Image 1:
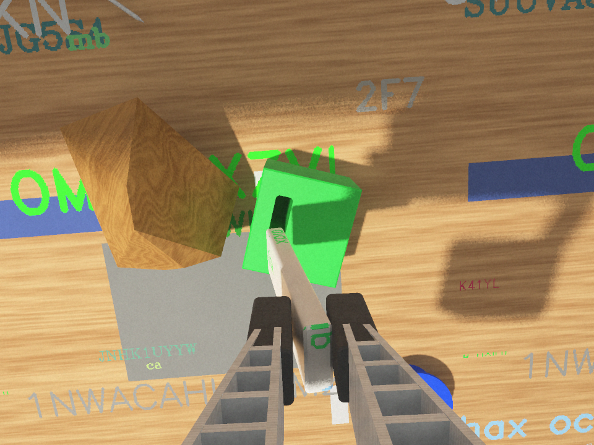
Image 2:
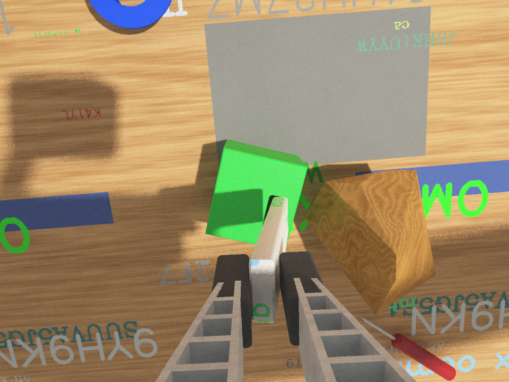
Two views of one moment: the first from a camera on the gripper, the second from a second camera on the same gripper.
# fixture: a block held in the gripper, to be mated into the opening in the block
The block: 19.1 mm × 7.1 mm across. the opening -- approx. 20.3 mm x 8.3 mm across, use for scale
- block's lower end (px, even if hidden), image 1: (275, 249)
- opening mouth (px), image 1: (280, 216)
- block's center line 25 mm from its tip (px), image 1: (284, 272)
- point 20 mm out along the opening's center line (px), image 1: (279, 227)
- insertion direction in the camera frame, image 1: [-0.02, -0.24, 0.97]
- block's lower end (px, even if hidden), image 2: (280, 215)
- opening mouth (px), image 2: (272, 212)
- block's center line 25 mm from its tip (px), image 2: (276, 231)
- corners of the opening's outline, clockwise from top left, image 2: (269, 194), (284, 197), (275, 230), (261, 227)
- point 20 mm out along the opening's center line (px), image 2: (275, 224)
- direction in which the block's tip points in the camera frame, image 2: [0.14, -0.20, 0.97]
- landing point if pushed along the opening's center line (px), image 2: (275, 200)
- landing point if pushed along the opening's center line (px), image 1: (276, 231)
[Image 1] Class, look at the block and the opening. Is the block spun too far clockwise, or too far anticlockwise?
anticlockwise
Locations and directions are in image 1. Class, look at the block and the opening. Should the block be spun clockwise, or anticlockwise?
clockwise
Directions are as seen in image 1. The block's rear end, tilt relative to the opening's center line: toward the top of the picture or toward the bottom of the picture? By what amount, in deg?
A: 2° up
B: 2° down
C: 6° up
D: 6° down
B
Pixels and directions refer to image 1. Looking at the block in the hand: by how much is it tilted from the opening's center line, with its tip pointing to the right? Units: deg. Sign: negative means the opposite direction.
-9
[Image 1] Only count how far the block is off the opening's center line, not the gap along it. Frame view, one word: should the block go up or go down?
up
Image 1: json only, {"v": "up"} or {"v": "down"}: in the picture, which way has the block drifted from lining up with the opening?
{"v": "down"}
